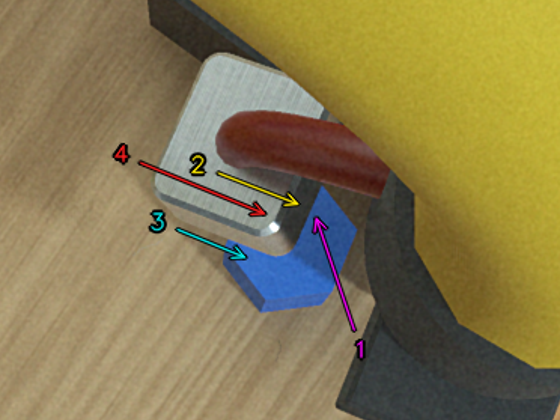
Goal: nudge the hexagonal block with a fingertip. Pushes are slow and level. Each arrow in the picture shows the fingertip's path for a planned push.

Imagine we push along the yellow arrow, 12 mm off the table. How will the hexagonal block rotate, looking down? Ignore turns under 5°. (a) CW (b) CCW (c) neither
a

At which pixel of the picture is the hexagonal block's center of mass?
(287, 247)

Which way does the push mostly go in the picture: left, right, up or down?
right

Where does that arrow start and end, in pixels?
From (218, 173) to (297, 203)
